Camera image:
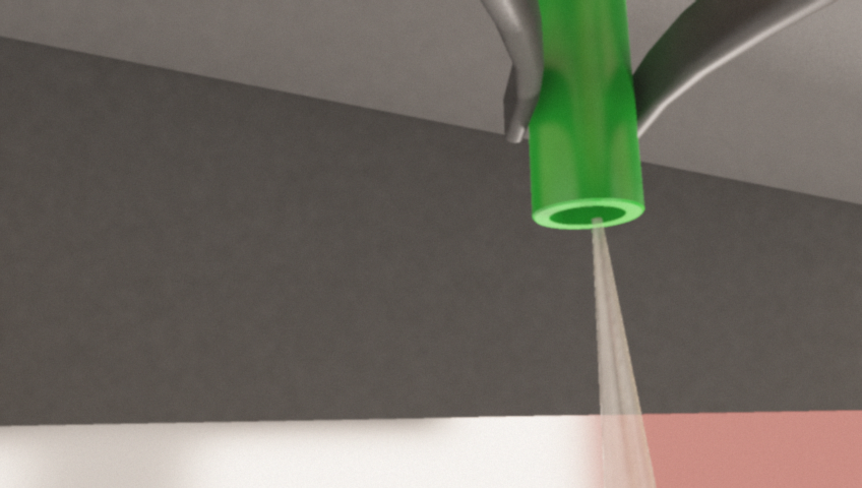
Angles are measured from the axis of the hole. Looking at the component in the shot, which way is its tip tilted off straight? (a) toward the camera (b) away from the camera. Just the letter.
a
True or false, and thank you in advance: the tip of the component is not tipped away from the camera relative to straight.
True
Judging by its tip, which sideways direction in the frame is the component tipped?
Left
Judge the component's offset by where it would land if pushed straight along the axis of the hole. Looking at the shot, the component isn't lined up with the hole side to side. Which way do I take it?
Left
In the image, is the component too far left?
No
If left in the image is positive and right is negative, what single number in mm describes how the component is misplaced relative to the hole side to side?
-1.7 mm
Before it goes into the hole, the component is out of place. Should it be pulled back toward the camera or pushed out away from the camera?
Pulled back
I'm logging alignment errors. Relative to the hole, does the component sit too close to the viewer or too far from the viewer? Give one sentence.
It sits too far from the viewer.
